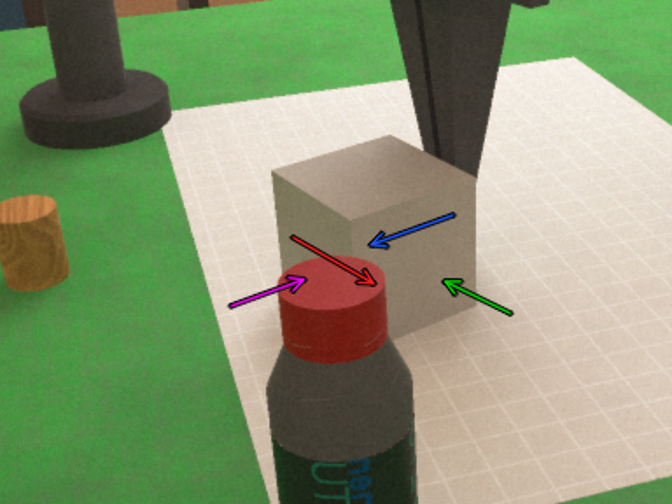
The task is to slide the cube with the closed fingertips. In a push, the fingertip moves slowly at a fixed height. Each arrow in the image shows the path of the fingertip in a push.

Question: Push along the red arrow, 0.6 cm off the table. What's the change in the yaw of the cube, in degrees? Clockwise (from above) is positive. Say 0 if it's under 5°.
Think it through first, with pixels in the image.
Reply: The push goes from (292, 237) to (373, 283).
In the image, it goes mostly right.
The center of mass is at (375, 239). Projected to the push's height, it's at (378, 288).
The push's line passes through the center of mass.
Pushing right, through the center of mass, slides it with almost no turn.
Answer: 0
